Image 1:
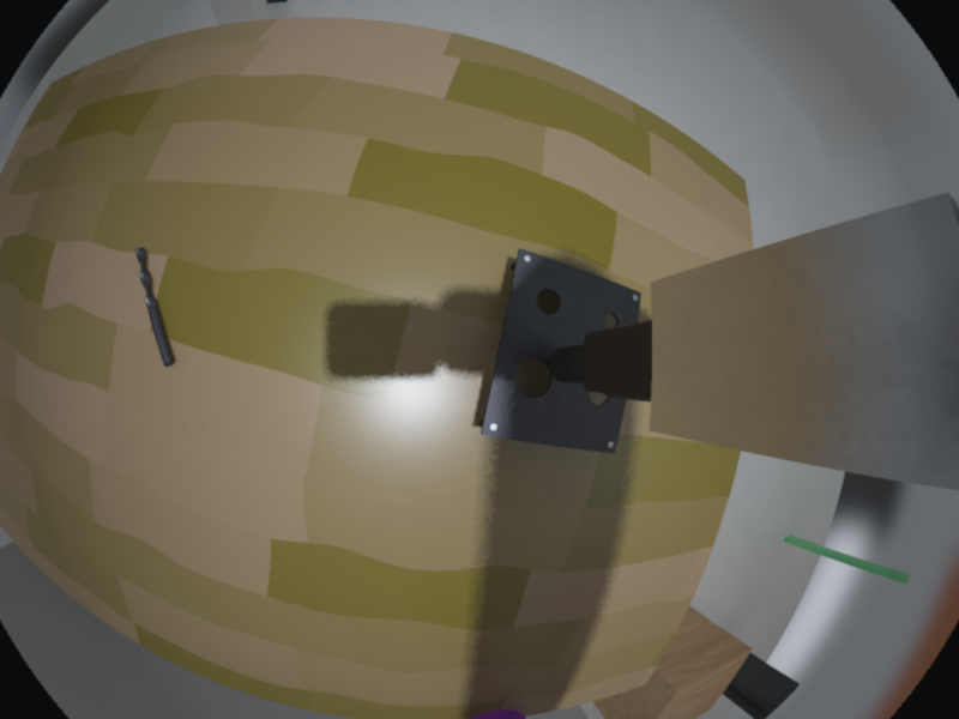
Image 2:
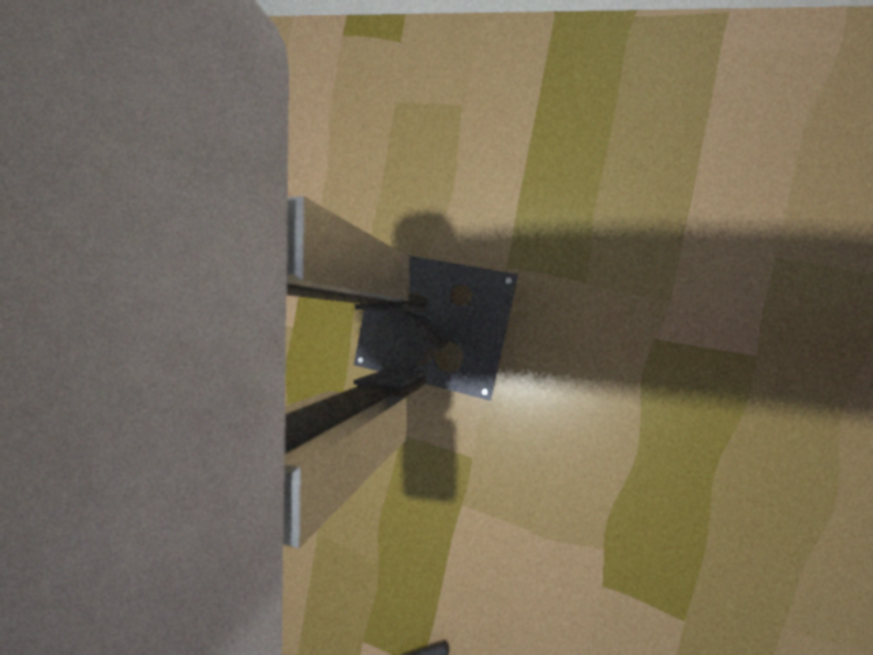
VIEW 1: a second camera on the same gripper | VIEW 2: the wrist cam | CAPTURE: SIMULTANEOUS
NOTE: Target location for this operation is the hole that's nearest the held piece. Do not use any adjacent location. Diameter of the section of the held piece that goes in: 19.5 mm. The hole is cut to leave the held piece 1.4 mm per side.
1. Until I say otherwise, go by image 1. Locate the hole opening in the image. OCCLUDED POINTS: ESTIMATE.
(534, 378)
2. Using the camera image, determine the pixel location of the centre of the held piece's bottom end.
(564, 364)
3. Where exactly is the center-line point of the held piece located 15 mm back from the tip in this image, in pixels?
(578, 364)
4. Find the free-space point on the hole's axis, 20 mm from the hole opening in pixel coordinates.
(549, 379)
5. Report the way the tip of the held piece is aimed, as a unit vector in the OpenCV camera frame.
[-0.25, 0.03, 0.97]
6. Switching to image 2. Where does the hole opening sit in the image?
(448, 356)
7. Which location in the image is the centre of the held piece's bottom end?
(434, 338)
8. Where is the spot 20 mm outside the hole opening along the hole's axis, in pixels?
(442, 359)
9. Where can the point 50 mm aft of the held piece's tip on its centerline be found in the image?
(411, 340)
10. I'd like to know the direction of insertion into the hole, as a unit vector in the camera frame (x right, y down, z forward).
[0.24, -0.01, 0.97]
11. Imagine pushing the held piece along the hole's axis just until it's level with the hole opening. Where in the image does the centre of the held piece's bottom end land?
(437, 337)
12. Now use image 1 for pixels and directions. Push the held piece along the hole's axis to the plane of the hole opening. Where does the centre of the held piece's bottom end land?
(556, 364)
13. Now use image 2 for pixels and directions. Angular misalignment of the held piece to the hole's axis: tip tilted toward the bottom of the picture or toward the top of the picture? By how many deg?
down, 1°
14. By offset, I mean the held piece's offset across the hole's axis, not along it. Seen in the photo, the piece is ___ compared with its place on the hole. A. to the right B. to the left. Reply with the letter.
B
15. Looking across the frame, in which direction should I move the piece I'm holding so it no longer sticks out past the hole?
To the right.
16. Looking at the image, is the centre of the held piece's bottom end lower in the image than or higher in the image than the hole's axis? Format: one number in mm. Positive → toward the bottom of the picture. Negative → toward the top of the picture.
-14
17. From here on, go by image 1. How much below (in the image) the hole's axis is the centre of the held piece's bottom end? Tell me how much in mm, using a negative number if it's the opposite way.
-8
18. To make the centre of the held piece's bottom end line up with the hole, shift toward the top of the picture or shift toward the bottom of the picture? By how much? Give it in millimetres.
down, 8 mm
